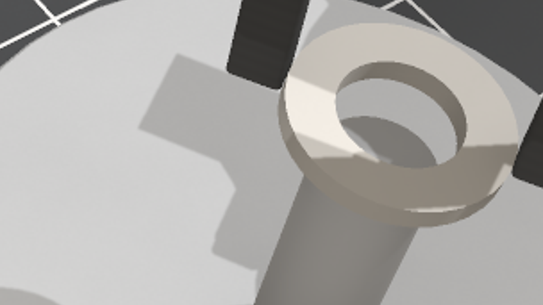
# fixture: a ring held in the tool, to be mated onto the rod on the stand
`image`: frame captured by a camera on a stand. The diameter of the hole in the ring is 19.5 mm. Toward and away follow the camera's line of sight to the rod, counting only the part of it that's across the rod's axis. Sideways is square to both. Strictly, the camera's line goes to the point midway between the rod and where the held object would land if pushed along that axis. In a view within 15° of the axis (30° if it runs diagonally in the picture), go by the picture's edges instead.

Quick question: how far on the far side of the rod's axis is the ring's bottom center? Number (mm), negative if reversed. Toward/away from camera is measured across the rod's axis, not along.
1.1

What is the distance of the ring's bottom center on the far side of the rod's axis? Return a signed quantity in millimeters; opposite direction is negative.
1.1

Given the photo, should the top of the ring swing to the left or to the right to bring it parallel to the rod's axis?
Left

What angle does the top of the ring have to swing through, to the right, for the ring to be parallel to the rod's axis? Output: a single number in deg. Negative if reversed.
-3

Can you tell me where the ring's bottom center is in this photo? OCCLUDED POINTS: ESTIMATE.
(391,130)

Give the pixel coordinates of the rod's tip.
(376,165)

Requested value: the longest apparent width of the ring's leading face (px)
239

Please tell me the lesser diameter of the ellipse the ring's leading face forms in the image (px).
174

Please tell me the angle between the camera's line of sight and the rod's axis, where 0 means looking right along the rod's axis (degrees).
38

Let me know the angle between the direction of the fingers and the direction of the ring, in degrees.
5

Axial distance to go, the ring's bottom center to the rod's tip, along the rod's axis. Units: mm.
8.1 mm

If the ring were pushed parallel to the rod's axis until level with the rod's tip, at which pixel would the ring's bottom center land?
(378,160)
